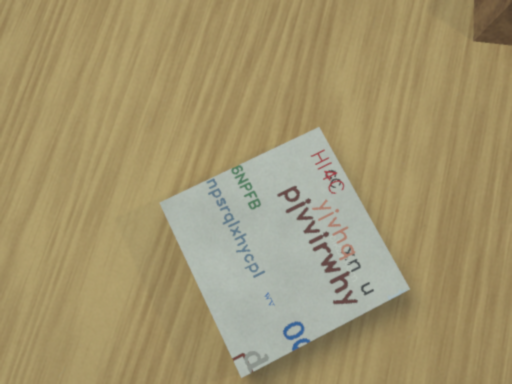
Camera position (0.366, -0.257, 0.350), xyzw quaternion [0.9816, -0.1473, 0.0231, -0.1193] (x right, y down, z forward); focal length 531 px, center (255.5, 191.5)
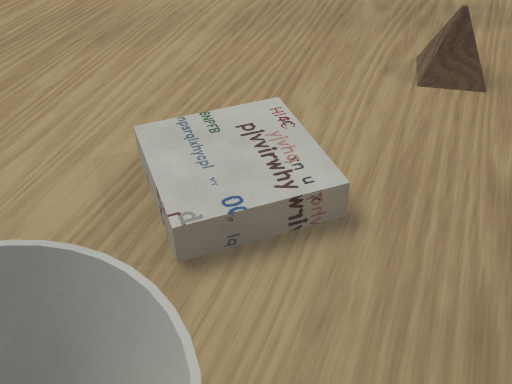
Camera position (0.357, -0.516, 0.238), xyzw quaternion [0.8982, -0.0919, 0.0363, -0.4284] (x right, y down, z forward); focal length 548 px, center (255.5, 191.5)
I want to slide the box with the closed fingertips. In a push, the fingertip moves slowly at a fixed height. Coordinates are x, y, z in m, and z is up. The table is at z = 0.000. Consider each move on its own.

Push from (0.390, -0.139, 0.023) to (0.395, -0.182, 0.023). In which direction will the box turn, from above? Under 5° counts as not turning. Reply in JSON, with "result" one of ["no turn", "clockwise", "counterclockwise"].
{"result": "no turn"}

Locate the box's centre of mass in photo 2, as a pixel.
(234, 168)

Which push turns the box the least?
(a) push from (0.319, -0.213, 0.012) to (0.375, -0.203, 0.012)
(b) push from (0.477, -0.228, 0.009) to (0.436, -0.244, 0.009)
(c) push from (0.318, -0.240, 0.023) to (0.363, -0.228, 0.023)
(c)

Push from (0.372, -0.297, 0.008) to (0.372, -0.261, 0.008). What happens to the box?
It slides, and turns clockwise by about 10° (seen from above).

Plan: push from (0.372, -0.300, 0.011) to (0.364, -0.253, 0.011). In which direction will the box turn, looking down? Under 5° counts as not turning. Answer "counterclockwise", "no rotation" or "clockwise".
clockwise

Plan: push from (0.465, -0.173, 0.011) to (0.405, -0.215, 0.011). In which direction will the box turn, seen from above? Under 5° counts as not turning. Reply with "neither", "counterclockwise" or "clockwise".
neither

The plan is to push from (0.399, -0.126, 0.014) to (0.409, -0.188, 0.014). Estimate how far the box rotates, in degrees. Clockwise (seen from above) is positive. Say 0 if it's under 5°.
11

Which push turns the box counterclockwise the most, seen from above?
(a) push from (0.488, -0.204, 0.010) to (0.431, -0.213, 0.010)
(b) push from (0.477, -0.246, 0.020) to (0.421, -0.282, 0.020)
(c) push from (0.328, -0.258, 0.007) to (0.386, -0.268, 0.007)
(c)
